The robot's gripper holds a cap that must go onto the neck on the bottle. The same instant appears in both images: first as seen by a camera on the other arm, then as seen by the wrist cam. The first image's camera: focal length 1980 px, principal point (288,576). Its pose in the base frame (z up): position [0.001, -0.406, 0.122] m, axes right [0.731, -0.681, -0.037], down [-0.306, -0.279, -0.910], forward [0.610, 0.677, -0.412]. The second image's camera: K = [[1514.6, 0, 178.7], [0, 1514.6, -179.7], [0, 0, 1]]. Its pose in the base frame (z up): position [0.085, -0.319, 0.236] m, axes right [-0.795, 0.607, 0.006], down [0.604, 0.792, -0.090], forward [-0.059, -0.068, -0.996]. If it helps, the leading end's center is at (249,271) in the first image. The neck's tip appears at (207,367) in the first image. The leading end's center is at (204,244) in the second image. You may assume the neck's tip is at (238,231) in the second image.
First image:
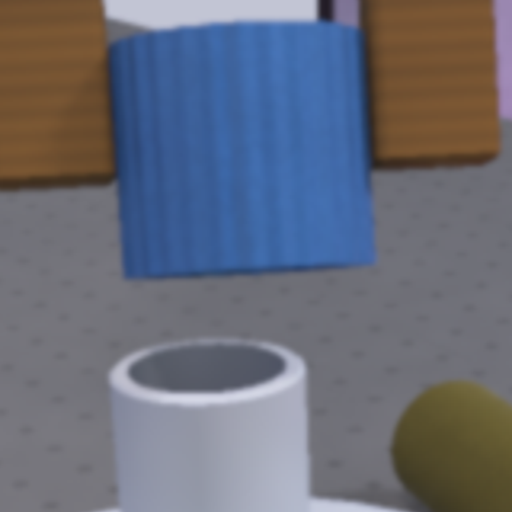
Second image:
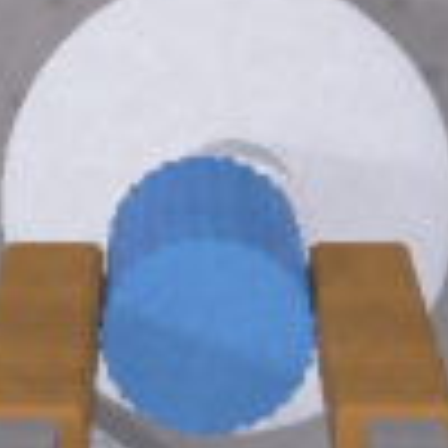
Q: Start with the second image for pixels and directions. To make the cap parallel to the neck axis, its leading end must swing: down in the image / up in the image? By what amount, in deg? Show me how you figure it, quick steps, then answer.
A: Leading end at (204,244)
10 mm back along its center line: (206,295)
If it were straight, that would be at (206,264)
The difference has a component of 32.0 px down in the image
At about 10.84 px/mm, that's 32.0 / 10.84 = 3.0 mm
Its rear end leans asin(3.0 / 10) = 17° that way, so its leading end points up in the image
So: down, 17°

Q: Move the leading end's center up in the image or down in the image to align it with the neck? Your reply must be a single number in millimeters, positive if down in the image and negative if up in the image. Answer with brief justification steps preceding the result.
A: Leading end at (204,244), neck at (238,231)
Gap along the axis ≈ 7.5 mm
Pushed straight on, it lands at (202,231)
Its miss has a component of 0.4 px up in the image
Scale that way ≈ 9.64 px/mm
Offset = 0.4 / 9.64 = 0.0 mm
So: 0.0
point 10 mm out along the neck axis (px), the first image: (200,243)
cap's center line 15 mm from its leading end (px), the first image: (237,73)
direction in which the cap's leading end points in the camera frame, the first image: [0.06, 0.99, 0.13]
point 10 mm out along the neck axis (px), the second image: (242,249)
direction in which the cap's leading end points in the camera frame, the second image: [0.00, -0.21, 0.98]
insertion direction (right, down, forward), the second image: [-0.01, 0.09, 1.00]
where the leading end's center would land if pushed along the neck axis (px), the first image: (254,364)

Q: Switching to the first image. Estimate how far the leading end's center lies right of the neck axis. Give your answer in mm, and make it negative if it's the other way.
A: 3.7
